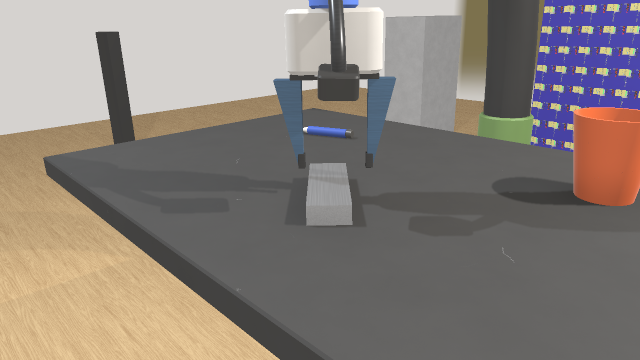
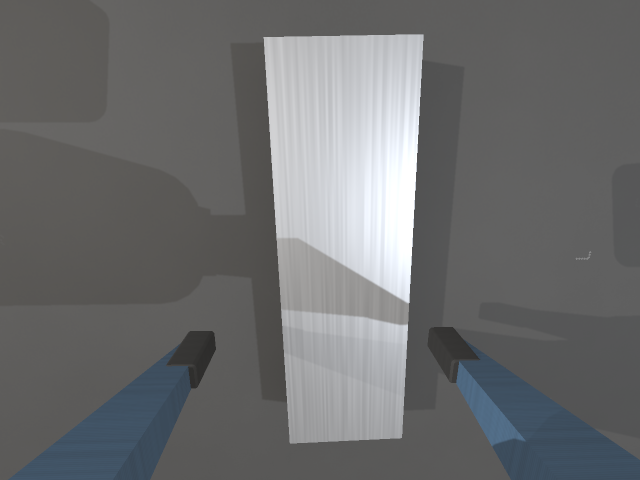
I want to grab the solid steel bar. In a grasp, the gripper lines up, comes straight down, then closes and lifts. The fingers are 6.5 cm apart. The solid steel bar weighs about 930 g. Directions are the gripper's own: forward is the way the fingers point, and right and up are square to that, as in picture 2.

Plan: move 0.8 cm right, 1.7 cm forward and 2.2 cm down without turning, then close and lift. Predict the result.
It swings in the fingers, since they grip too far from its center of mass.

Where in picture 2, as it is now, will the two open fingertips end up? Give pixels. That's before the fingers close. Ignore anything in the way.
[255, 364] and [427, 361]

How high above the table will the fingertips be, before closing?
1.4 cm

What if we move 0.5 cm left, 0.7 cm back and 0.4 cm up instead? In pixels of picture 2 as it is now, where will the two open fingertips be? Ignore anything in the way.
[188, 340] and [419, 336]

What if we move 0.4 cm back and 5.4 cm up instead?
[192, 154] and [452, 154]

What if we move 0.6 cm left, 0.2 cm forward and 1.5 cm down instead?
[201, 377] and [402, 373]

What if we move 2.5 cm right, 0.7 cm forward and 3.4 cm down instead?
[299, 413] and [479, 409]

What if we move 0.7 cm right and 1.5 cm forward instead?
[247, 316] and [431, 313]
